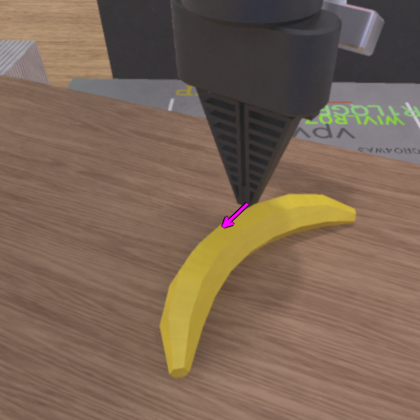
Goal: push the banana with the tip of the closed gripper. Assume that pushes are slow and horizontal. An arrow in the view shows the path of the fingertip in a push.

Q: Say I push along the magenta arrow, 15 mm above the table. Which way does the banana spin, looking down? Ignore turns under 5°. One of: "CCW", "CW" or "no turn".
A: no turn
